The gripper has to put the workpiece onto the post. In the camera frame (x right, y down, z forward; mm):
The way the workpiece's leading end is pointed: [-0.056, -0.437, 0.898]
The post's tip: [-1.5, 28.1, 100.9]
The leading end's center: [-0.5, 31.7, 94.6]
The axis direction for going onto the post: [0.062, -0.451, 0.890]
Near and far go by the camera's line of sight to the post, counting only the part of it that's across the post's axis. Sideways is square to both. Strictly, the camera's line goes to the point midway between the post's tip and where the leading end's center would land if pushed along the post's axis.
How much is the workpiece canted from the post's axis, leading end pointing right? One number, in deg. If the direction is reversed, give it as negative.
-6.7

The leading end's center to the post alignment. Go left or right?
Left

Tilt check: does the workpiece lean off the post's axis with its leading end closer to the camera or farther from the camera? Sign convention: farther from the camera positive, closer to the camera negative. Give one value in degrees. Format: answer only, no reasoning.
+1.5
